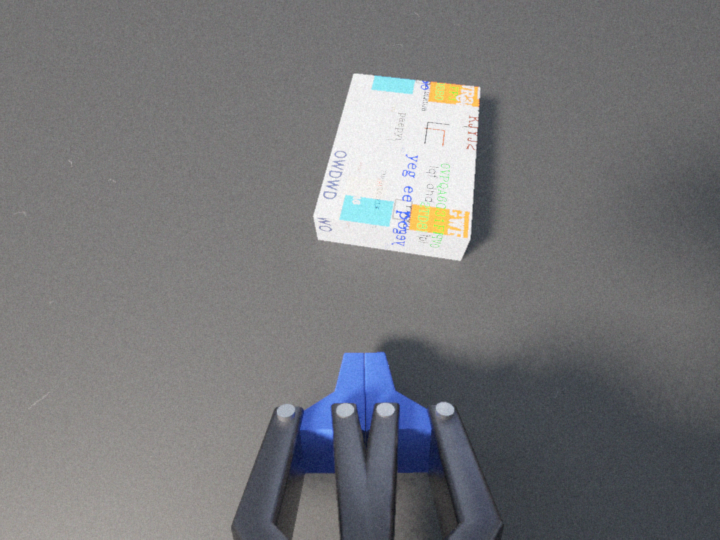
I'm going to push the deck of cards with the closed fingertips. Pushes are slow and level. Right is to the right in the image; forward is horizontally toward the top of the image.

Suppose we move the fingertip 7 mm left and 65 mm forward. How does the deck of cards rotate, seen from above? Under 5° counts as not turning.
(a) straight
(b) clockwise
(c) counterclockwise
b
